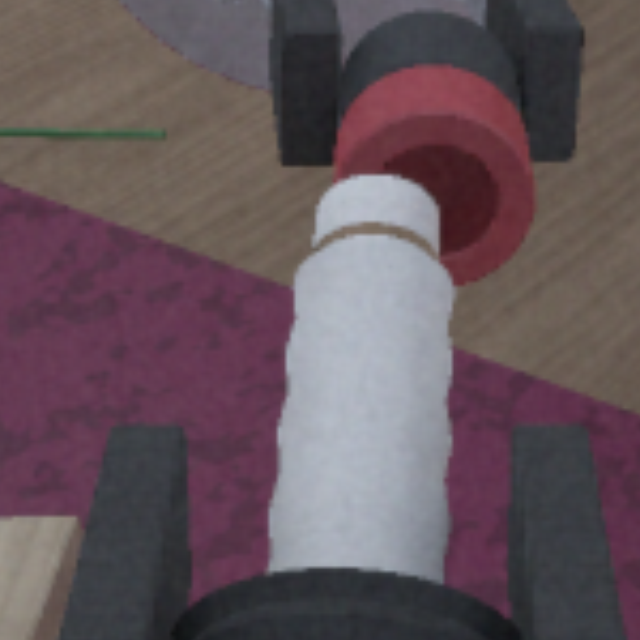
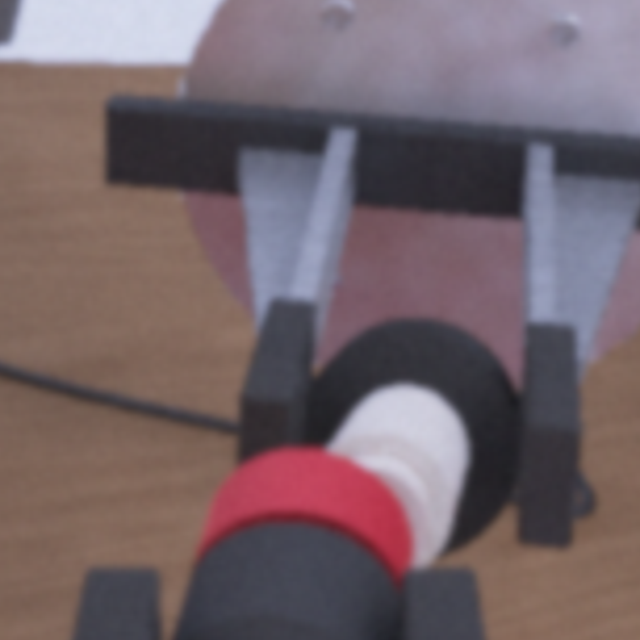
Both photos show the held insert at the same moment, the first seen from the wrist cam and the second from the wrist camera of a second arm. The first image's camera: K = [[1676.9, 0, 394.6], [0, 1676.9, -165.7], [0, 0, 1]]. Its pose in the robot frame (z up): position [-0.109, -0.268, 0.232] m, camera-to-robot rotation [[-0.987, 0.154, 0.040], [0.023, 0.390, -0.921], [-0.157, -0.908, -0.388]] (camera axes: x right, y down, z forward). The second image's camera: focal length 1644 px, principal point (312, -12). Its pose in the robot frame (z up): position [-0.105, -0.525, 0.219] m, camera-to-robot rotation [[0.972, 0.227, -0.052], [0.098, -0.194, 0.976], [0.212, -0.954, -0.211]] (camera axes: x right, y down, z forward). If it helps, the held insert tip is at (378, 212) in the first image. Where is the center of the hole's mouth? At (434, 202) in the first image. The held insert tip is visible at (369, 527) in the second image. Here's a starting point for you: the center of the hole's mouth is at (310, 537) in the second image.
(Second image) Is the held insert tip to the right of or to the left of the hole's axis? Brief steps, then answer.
Leading end at (369, 527), hole at (310, 537)
Gap along the axis ≈ 2.1 mm
Pushed straight in, it lands at (367, 541)
Its miss has a component of 57.1 px right
Scale that way ≈ 11.43 px/mm
Offset = 57.1 / 11.43 = 5.0 mm
Answer: right
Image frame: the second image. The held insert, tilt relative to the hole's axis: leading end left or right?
left
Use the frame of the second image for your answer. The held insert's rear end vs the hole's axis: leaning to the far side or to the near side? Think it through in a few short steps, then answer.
Leading end at (369, 527)
50 mm back along its center line: (415, 427)
If it were straight, that would be at (405, 271)
The difference has a component of 136.4 px to the far side
At about 7.51 px/mm, that's 136.4 / 7.51 = 18.2 mm
Its rear end leans asin(18.2 / 50) = 21° that way, so its leading end points to the near side
Answer: far side
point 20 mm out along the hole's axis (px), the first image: (442, 330)
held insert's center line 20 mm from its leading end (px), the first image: (366, 414)
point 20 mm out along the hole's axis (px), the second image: (334, 414)
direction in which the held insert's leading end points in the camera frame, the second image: [-0.14, -0.09, -0.99]
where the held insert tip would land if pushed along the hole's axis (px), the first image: (378, 200)
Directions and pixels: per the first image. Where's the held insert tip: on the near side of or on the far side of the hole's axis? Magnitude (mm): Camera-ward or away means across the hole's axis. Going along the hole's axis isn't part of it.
near side, 0.3 mm
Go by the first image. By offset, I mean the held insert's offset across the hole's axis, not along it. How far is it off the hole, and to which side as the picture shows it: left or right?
5.0 mm to the left
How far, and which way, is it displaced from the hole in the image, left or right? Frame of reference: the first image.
5.0 mm left
